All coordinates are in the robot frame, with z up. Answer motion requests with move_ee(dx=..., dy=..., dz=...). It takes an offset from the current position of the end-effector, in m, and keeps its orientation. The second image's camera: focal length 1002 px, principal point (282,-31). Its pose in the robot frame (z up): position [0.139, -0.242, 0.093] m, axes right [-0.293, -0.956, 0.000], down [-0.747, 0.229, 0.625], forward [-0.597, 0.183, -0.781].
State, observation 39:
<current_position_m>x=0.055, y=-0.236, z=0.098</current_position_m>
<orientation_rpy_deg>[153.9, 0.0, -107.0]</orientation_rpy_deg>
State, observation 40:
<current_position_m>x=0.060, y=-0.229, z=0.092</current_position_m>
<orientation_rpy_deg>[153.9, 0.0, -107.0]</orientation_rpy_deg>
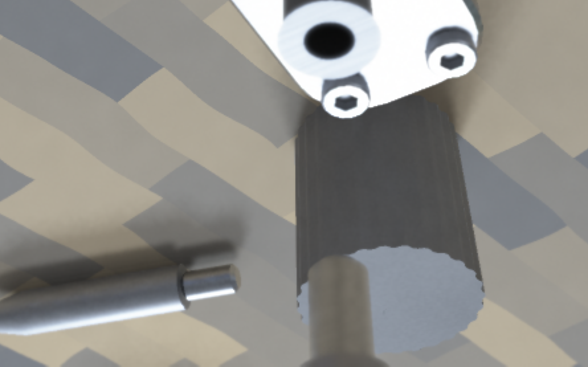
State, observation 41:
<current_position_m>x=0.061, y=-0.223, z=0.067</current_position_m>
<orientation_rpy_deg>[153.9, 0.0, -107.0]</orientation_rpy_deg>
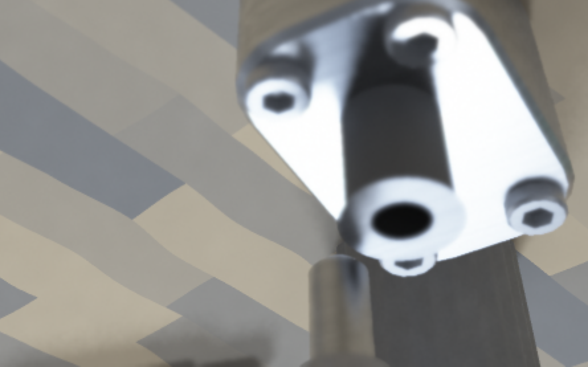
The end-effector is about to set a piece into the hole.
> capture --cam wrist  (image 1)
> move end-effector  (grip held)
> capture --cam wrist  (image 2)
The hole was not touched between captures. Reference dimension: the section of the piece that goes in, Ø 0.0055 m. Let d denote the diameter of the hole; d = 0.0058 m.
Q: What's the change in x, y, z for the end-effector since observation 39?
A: x=0.006, y=0.013, z=-0.031
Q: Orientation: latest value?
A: [153.9, 0.0, -107.0]
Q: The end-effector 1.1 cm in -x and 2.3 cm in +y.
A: move_ee(dx=-0.011, dy=0.023, dz=0.000)
